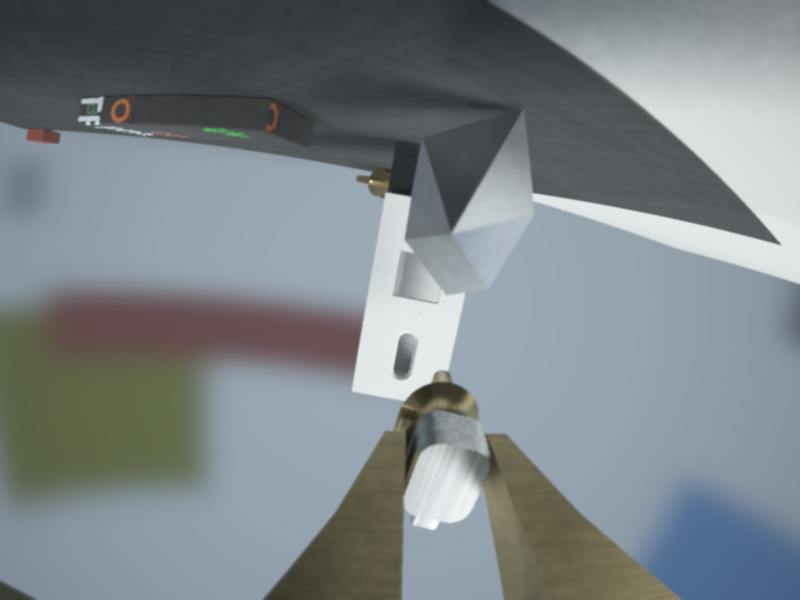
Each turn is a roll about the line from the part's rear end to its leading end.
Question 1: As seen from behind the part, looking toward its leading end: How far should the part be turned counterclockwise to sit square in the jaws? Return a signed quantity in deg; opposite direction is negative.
14

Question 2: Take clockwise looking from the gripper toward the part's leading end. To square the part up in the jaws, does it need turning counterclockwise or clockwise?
Counterclockwise

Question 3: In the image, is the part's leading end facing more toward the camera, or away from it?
Away

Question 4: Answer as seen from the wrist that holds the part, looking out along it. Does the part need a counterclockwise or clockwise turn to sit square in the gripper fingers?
Counterclockwise
